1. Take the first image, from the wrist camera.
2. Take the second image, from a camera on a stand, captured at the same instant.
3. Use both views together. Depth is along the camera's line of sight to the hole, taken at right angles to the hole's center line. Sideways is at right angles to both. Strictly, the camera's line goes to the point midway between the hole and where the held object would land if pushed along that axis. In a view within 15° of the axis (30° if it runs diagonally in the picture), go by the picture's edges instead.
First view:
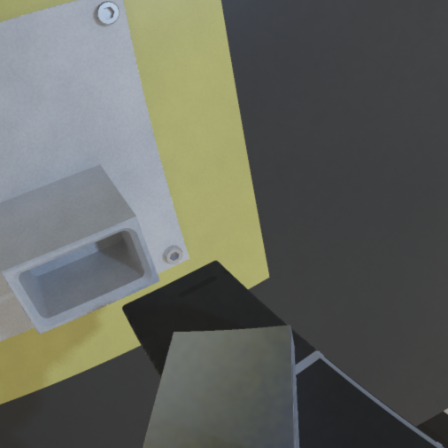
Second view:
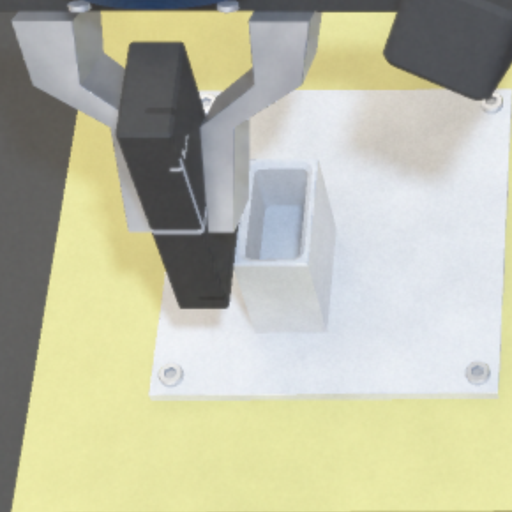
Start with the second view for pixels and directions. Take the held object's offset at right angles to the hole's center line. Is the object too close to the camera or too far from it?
Too close

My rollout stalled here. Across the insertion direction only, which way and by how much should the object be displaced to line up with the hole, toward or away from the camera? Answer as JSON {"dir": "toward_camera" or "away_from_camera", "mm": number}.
{"dir": "away_from_camera", "mm": 12}

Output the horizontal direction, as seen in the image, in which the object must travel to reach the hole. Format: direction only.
right

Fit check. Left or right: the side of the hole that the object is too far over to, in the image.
Left
